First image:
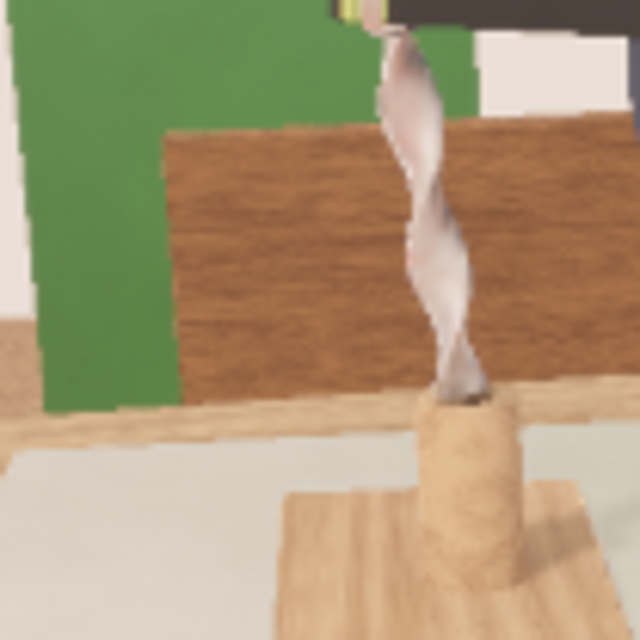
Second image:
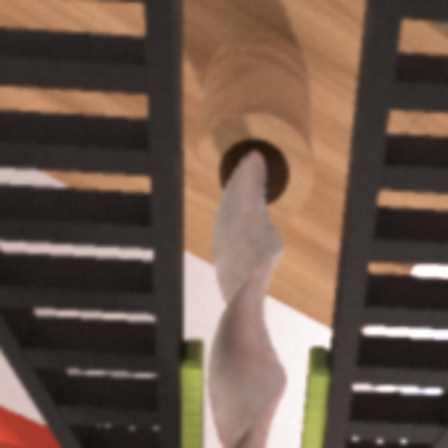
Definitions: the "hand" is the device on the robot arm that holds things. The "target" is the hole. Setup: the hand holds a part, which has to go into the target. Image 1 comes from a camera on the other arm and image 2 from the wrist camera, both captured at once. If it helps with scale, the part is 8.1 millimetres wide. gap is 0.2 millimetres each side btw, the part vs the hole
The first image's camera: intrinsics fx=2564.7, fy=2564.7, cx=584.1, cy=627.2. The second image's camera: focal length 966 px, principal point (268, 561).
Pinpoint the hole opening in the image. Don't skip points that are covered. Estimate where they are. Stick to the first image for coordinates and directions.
(467, 398)

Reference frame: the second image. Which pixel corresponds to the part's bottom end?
(248, 181)

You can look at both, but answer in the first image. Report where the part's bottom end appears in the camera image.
(460, 392)

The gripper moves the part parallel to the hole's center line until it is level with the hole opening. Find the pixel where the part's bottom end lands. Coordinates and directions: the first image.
(461, 398)

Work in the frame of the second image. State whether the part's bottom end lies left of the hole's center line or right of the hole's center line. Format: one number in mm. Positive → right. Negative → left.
-0.6

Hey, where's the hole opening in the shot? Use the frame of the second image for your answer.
(254, 173)

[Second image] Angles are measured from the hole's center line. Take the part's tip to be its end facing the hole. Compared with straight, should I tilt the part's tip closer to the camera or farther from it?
Farther from the camera.

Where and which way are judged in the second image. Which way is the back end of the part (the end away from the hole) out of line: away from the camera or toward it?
Away from the camera

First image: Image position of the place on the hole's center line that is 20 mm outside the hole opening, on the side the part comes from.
(460, 249)

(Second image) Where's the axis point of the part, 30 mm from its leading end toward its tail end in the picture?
(247, 366)

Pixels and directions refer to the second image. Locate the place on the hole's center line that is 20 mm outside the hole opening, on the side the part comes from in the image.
(250, 264)

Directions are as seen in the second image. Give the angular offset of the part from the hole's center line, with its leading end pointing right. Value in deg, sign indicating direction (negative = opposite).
-1

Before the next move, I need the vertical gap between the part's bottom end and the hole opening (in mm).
0.8 mm

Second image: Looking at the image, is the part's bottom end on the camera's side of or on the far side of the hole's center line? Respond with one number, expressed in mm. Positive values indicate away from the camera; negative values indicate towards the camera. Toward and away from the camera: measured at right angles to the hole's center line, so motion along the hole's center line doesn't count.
0.6

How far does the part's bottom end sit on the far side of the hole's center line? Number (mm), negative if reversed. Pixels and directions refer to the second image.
0.6

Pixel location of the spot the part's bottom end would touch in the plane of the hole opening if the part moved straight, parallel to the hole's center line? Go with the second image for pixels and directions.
(249, 178)
